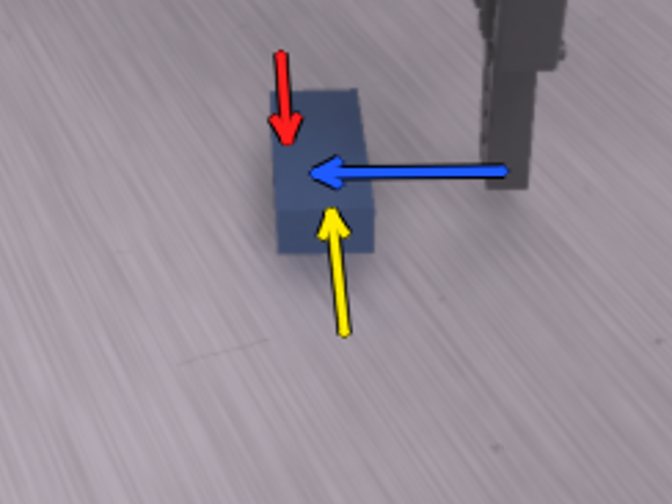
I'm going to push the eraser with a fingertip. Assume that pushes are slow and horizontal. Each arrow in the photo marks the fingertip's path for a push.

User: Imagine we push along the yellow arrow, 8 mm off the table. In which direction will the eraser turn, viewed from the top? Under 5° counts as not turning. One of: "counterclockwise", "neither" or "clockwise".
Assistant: neither
